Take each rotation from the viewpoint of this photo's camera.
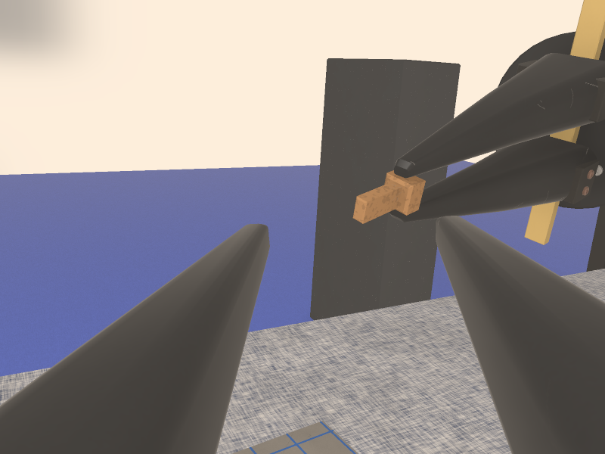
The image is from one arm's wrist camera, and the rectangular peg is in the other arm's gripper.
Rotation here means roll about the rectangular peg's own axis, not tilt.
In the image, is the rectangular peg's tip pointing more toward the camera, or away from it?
Toward
